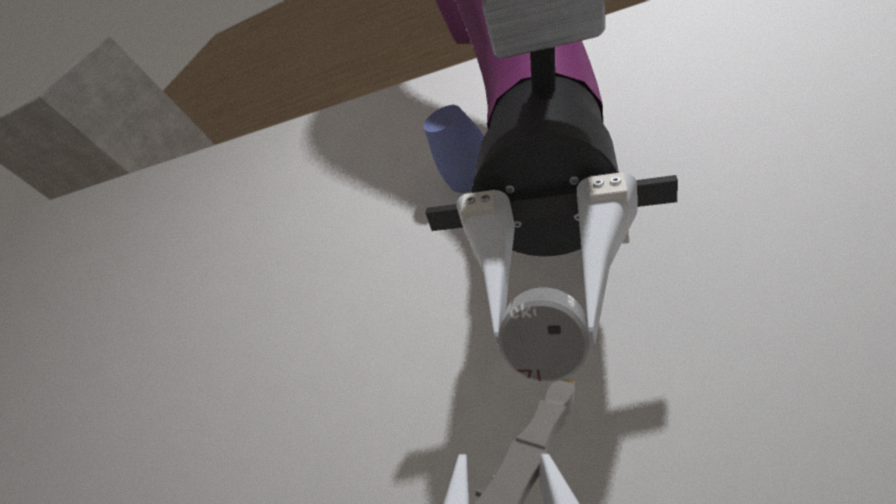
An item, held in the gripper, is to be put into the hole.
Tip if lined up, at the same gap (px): [550, 363]
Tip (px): [570, 380]
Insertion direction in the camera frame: [0.25, -0.28, 0.93]
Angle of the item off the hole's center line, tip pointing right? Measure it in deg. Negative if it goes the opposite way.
15
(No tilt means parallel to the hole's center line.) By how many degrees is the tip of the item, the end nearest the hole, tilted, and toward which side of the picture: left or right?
15° to the right
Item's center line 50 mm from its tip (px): [517, 473]
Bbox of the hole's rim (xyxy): [547, 325, 561, 334]
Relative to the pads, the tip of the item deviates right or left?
Right
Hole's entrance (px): [554, 330]
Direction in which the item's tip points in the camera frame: [0.48, -0.27, 0.84]
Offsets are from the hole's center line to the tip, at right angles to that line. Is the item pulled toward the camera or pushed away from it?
pushed
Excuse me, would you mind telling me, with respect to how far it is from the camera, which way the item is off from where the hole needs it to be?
Too far from the camera
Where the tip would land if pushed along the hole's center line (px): [571, 344]
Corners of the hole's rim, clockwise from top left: [547, 326], [560, 325], [561, 334], [548, 334]
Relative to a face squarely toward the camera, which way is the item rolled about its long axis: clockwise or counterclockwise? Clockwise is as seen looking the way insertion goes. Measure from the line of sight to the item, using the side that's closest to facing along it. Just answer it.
Counterclockwise
